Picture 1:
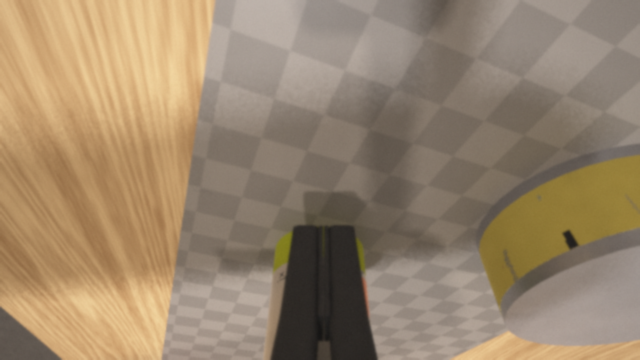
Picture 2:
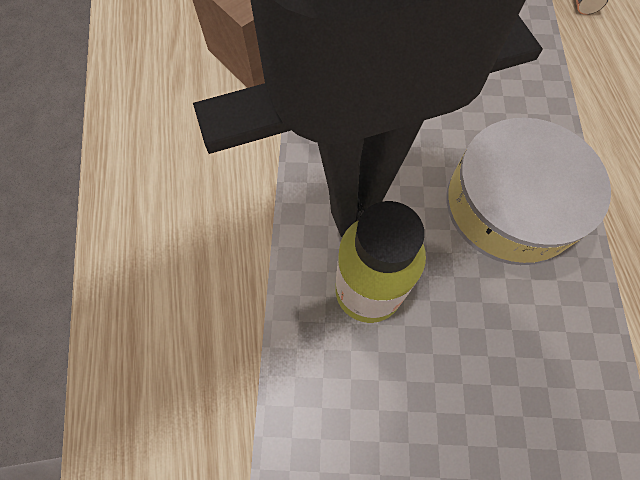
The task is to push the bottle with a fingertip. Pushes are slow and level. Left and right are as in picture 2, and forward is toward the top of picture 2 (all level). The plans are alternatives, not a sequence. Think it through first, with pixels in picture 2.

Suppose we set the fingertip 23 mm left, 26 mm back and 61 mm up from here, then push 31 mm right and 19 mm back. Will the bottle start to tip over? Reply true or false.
Center of mass: (376, 268)
Path: (310, 214) to (382, 253)
The push is 81 mm up, and the edge of the base is 21 mm past the center of mass.
Tipping takes table friction over about 0.3, and most tables have more.
Answer: true

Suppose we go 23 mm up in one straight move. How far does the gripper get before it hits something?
Path of the gripper's tip: (351, 218) to (354, 201)
Height above the table: 21 mm to 43 mm
Nothing is in the way.
Answer: All the way

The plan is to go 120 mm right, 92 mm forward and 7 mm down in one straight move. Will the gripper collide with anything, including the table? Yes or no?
Path of the gripper's tip: (351, 218) to (519, 102)
Height above the table: 21 mm to 14 mm
After 72 mm, a finger hits the can at (466, 150).
Answer: Yes
